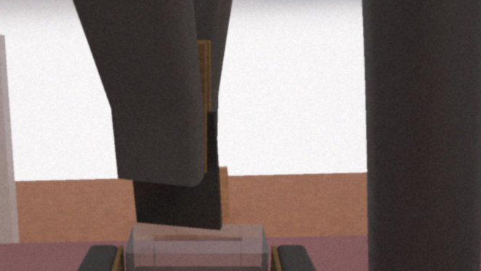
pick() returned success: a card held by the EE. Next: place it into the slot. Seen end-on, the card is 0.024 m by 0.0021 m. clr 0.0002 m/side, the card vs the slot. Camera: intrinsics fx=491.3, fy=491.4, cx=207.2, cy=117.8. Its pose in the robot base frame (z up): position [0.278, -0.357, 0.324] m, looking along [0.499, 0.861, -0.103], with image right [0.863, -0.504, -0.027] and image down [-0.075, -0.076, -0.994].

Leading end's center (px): [178, 225]
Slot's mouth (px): [197, 237]
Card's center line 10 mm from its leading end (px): [176, 191]
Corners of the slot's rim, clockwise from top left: [154, 235], [240, 235], [241, 240], [153, 240]
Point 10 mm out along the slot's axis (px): [197, 204]
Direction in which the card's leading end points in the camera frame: [0.06, 0.96, 0.27]
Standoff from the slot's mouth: 5.0 mm
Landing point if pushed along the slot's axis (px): [179, 241]

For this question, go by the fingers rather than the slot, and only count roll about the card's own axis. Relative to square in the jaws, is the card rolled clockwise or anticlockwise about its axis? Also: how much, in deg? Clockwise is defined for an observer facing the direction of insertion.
Clockwise, 1.2 deg

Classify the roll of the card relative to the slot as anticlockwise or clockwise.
Clockwise

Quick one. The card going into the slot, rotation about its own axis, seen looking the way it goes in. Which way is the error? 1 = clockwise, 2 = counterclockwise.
1

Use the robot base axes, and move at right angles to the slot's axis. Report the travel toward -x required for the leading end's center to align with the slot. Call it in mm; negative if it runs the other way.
-5.3

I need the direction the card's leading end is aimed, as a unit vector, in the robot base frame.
[0.11, 0.13, -0.99]

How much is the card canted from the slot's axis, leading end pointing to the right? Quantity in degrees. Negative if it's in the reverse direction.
3.2

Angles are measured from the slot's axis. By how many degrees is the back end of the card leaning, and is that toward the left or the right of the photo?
3.2°, toward the left.

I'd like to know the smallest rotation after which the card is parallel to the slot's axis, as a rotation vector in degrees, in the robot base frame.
[1, 3, 1]

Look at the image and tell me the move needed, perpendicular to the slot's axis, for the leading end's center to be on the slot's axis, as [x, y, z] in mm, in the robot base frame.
[5.3, -0.8, 0.2]
